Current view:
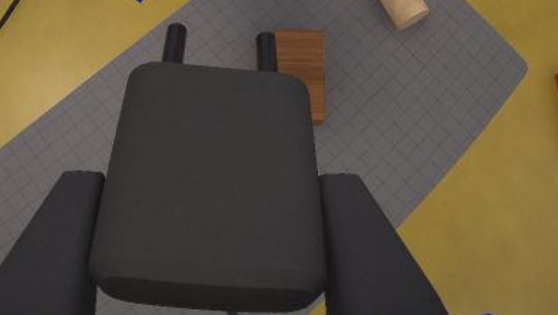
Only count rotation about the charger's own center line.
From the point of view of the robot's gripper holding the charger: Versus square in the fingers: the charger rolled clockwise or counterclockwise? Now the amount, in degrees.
Clockwise, 4°

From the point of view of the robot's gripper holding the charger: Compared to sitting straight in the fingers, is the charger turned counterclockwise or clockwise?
Clockwise

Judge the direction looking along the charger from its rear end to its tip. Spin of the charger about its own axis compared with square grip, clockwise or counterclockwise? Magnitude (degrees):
Clockwise, 4°
